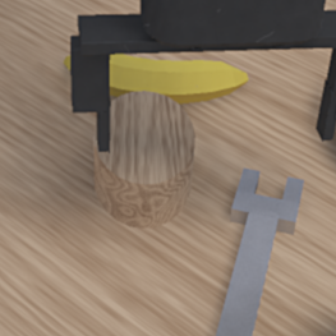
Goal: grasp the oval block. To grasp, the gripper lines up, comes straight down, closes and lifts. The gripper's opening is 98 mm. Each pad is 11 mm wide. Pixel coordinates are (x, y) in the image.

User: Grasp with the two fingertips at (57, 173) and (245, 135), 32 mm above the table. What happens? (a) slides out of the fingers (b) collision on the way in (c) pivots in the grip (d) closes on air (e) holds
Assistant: d
